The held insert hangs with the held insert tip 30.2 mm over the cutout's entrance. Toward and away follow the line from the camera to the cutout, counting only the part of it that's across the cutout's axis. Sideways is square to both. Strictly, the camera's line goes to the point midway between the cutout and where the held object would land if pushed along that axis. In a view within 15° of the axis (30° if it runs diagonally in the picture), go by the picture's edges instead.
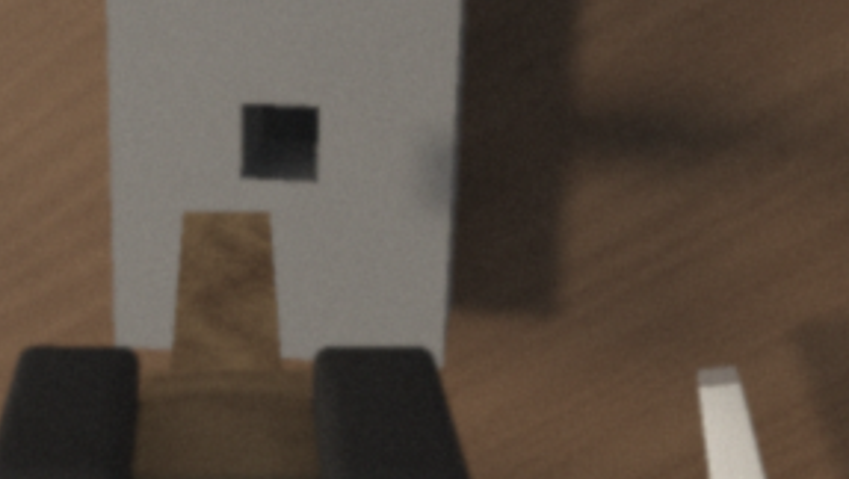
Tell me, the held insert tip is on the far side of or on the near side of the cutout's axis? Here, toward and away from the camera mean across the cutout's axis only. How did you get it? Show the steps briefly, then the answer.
Tip at (226, 252), cutout at (279, 142)
Gap along the axis ≈ 30.2 mm
Pushed straight in, it lands at (273, 164)
Its miss has a component of 21.9 px to the far side
Scale that way ≈ 8.64 px/mm
Offset = 21.9 / 8.64 = 2.5 mm
Final answer: Far side
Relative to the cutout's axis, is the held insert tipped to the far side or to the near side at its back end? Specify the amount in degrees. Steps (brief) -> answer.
Tip at (226, 252)
30 mm back along its center line: (226, 375)
If it were straight, that would be at (161, 377)
The difference has a component of 29.2 px to the near side
At about 11.49 px/mm, that's 29.2 / 11.49 = 2.5 mm
Its back end leans asin(2.5 / 30) = 5° that way, so its tip points to the far side
Final answer: Near side, 5°
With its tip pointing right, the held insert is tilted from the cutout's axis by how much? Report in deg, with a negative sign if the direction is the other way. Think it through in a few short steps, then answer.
Tip at (226, 252)
30 mm back along its center line: (226, 375)
If it were straight, that would be at (161, 377)
The difference has a component of 56.9 px right
At about 12.75 px/mm, that's 56.9 / 12.75 = 4.5 mm
Its back end leans asin(4.5 / 30) = 9° that way, so its tip points left
Final answer: -9
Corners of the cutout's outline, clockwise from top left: (240, 102), (319, 106), (317, 182), (240, 178)
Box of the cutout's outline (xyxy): [240, 102, 319, 182]
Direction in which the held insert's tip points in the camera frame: [0.01, -0.35, 0.94]
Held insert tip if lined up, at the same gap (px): (233, 228)
